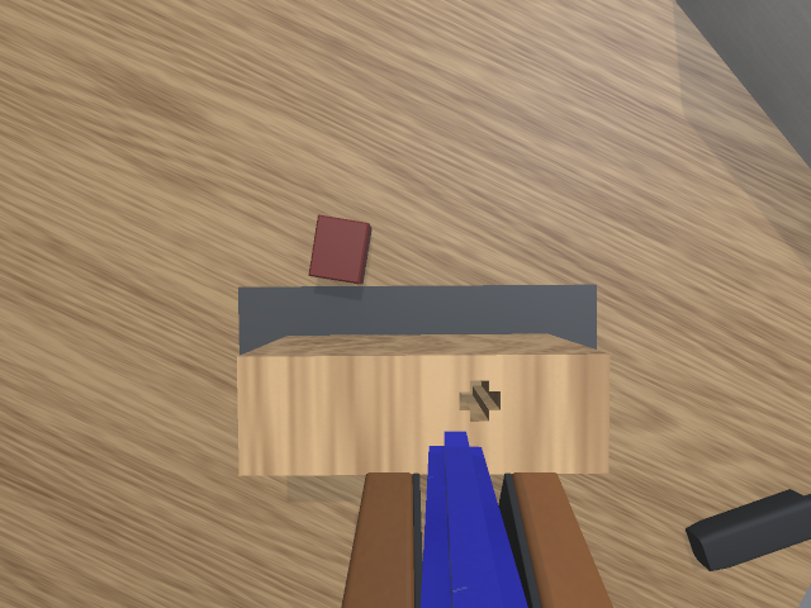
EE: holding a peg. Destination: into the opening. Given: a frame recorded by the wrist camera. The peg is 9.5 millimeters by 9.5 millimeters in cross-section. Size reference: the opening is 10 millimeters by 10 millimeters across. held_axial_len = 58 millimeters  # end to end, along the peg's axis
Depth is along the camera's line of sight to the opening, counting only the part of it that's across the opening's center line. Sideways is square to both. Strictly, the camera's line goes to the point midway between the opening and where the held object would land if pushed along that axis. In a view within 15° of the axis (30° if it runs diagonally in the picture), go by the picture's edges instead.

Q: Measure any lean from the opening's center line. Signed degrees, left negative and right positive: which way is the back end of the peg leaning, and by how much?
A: -3°
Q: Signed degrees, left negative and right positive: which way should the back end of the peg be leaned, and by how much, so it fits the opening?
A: +3°
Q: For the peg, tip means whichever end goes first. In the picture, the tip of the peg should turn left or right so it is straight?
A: left
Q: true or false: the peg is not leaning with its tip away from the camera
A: false
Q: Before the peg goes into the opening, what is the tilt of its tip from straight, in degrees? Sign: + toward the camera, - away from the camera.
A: -2°
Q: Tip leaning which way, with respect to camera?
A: Away from the camera.
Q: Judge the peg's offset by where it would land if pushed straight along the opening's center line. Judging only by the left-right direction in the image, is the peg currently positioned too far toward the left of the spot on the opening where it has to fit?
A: Yes
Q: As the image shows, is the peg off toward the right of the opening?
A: No
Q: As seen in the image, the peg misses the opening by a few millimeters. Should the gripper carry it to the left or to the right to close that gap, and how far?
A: To the right, 9.5 mm
